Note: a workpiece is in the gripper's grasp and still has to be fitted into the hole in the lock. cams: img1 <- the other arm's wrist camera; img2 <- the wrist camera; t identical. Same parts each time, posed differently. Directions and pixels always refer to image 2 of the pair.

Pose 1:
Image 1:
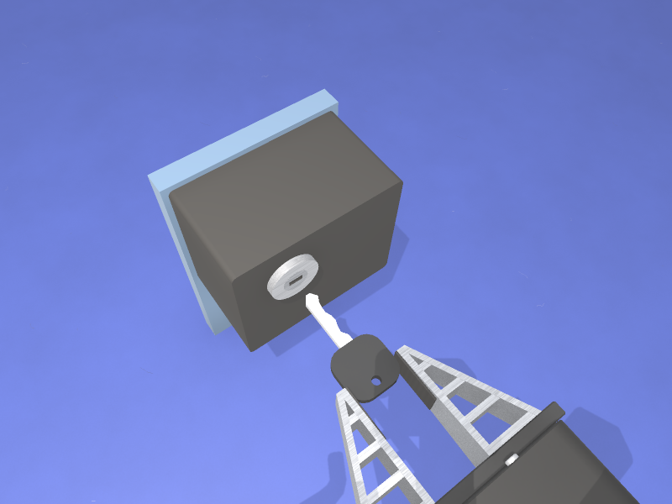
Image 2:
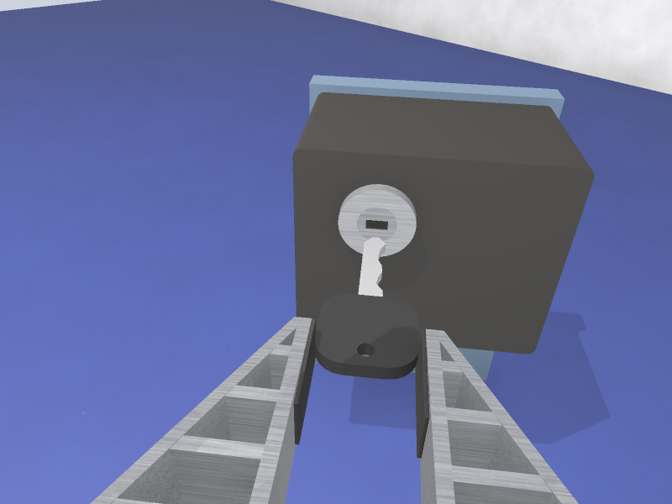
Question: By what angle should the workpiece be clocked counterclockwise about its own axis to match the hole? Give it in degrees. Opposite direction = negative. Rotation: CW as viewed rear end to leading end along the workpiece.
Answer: 0

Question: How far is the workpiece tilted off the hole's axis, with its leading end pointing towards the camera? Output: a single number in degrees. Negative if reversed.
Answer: 0

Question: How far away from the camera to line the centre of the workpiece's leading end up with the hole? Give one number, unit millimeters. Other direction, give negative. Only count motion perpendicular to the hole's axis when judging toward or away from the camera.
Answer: 0.0

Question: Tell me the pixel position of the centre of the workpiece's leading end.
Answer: [375, 241]

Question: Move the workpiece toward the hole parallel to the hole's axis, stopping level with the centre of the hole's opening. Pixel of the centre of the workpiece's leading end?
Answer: [376, 224]

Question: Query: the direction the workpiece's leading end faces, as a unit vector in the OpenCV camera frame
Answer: [0.11, -0.57, 0.82]

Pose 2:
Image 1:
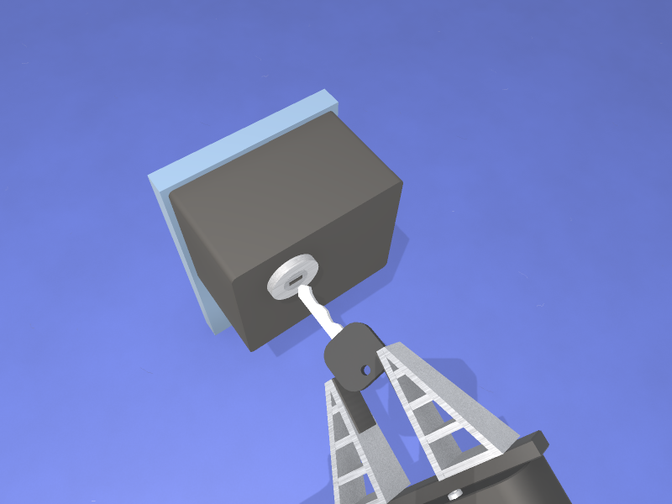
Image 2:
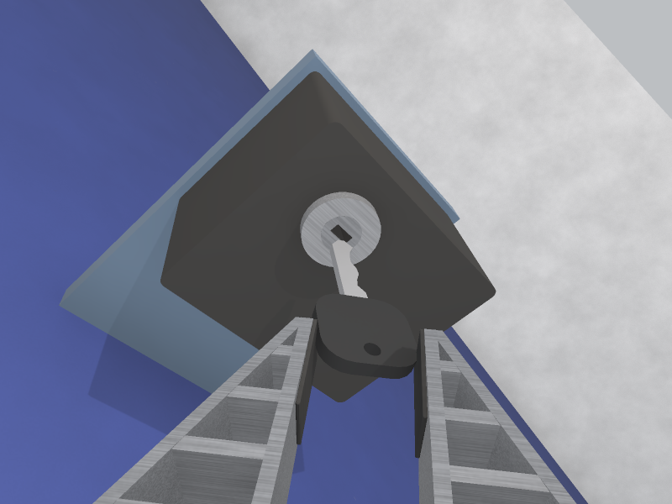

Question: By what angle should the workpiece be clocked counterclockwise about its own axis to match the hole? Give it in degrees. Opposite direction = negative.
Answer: -32

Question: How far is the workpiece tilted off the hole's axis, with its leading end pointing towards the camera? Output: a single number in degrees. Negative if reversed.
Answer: 0

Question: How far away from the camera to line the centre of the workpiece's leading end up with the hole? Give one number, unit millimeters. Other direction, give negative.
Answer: -1.3

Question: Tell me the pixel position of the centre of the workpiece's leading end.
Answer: [339, 244]

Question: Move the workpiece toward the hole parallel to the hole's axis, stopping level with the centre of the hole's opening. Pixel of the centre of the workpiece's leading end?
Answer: [338, 238]

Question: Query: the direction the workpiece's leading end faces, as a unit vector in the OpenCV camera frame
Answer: [-0.14, -0.55, 0.83]

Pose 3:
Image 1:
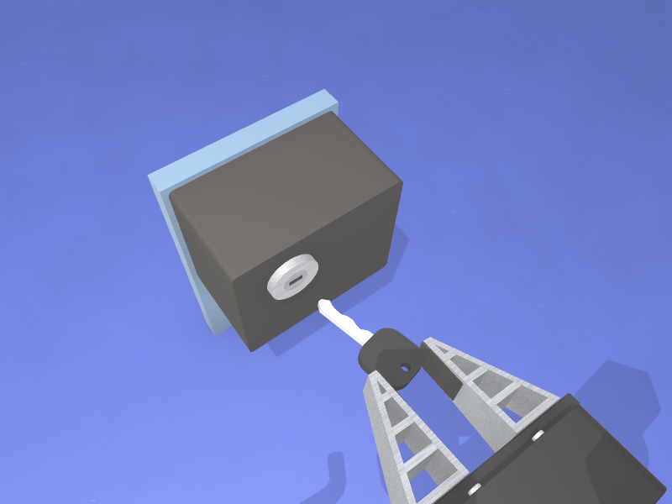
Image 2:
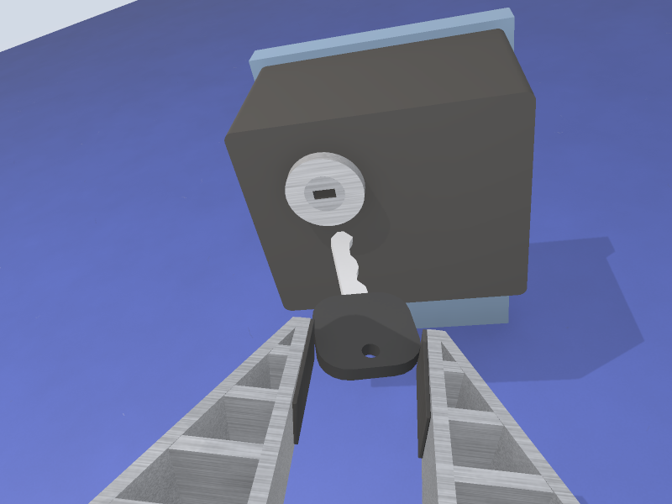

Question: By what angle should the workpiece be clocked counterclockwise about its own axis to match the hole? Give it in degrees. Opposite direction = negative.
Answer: 12

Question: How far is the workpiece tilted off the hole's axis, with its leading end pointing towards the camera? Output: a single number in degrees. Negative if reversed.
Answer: -4

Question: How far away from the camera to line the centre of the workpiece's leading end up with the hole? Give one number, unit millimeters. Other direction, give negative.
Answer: -5.6

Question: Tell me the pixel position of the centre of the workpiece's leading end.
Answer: [340, 235]

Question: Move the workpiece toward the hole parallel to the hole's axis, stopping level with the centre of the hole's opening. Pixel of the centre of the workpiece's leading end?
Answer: [343, 212]

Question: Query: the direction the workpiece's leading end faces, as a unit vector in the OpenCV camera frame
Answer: [-0.14, -0.61, 0.78]

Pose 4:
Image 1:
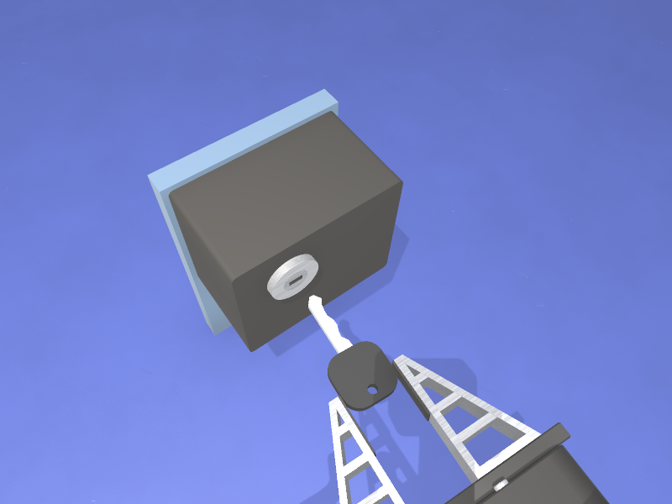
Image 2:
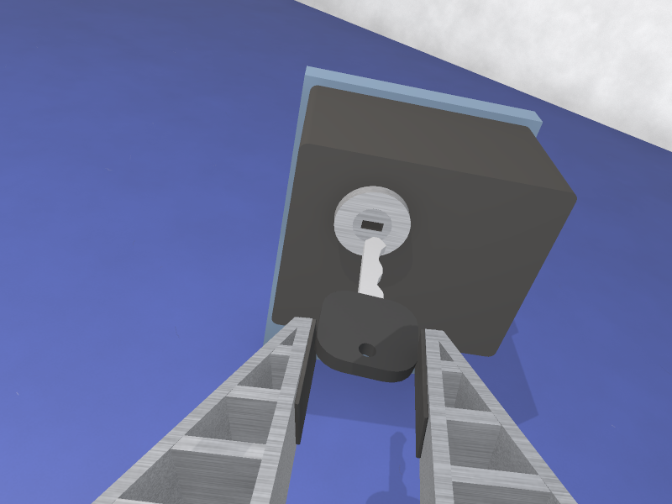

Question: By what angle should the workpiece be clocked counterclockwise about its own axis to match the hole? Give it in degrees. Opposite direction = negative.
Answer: 1

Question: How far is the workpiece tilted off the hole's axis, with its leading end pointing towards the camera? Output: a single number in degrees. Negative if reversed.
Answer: -1

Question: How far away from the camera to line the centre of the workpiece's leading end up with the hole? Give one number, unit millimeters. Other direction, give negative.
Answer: 2.1

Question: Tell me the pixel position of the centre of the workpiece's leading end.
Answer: [375, 241]

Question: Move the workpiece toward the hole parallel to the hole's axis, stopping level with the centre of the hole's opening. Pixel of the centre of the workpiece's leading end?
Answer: [374, 220]

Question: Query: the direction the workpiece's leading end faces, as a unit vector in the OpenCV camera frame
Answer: [0.11, -0.57, 0.82]

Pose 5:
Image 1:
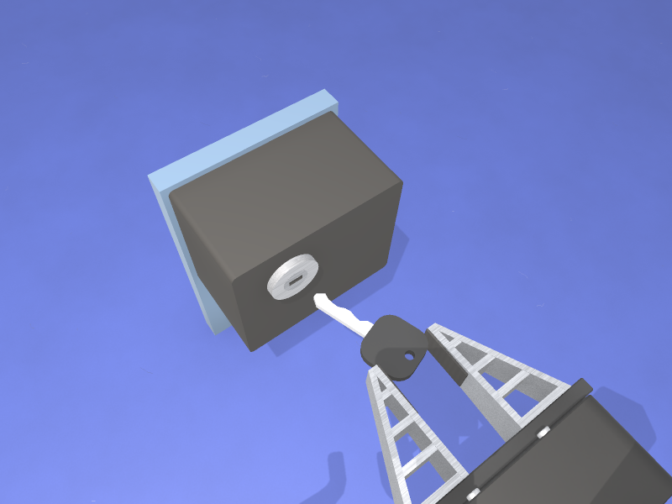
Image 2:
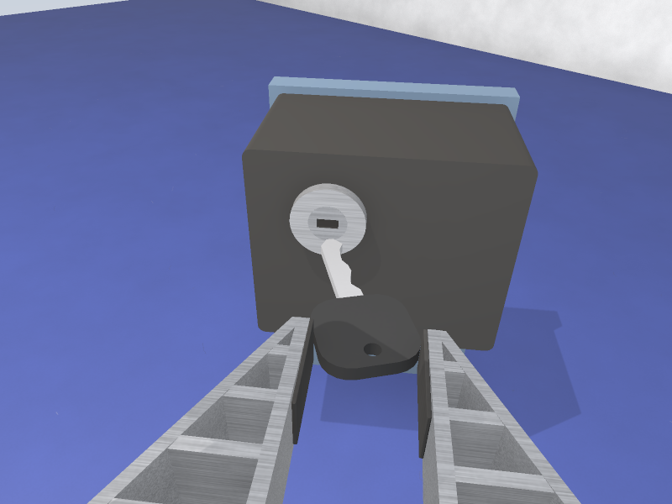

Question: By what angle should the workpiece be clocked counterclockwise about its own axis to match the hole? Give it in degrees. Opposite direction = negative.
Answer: 1

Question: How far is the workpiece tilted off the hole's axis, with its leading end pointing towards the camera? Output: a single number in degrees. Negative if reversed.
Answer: -4

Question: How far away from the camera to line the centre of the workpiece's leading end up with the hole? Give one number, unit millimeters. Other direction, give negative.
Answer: 1.0

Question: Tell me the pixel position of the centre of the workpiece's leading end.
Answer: [329, 242]

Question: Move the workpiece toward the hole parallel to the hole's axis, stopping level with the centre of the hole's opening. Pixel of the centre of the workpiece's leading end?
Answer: [334, 222]

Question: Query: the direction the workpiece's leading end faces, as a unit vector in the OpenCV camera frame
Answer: [-0.21, -0.56, 0.80]
